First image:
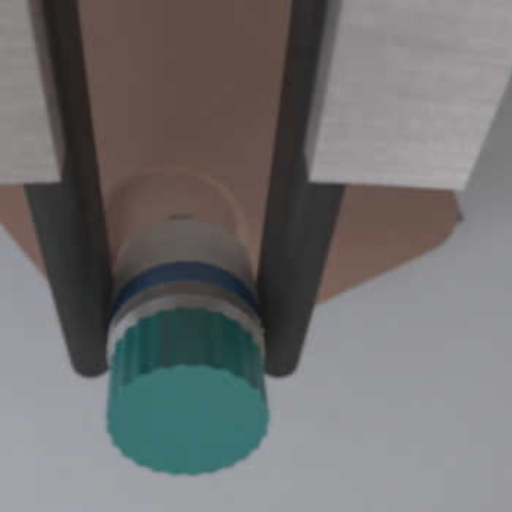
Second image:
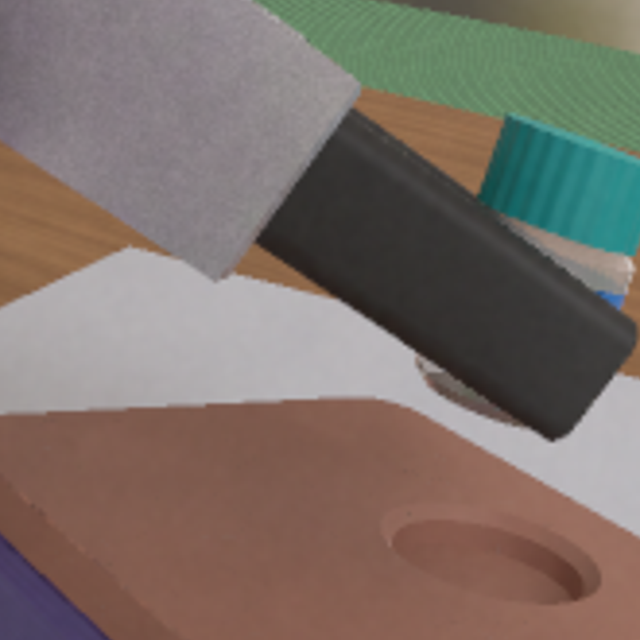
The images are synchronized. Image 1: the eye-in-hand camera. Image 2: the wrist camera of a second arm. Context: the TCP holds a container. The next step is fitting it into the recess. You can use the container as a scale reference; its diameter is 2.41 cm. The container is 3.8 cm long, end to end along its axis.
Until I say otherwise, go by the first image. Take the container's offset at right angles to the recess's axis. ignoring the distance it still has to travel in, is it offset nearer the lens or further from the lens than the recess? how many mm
nearer the lens, 5 mm
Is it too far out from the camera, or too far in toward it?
Too far in toward the camera, 5 mm.
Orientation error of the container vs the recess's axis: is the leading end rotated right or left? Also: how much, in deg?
1° left
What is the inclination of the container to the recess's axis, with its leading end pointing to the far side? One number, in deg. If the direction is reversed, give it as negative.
-6
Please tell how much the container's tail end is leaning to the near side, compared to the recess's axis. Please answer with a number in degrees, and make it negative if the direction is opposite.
-6
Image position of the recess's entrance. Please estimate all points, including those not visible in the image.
(169,238)
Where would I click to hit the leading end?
(183,266)
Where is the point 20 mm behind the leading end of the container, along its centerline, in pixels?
(185,339)
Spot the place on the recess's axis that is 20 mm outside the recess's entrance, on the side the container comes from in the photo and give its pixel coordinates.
(167,287)
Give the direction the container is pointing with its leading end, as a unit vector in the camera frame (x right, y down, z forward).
[-0.02, -0.71, 0.70]
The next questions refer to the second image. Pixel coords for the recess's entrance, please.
(492,550)
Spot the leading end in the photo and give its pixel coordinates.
(492,401)
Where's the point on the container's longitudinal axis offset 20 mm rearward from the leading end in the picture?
(541,266)
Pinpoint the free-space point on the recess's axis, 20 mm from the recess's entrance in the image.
(528,420)
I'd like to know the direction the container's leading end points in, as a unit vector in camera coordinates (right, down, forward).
[-0.32, 0.92, 0.23]
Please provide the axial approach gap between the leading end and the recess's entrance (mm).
21
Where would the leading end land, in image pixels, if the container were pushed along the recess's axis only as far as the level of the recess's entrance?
(455,536)
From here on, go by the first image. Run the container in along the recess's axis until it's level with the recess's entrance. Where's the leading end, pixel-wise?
(183,216)
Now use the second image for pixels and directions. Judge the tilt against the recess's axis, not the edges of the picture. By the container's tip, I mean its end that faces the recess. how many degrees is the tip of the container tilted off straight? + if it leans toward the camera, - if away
+3°
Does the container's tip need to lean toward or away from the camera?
It needs to lean away from the camera.
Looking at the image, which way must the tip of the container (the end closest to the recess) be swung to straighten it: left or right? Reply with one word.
right
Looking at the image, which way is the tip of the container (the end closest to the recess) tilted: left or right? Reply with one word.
left
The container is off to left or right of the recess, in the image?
Left
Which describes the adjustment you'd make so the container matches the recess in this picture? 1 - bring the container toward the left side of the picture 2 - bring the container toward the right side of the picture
2
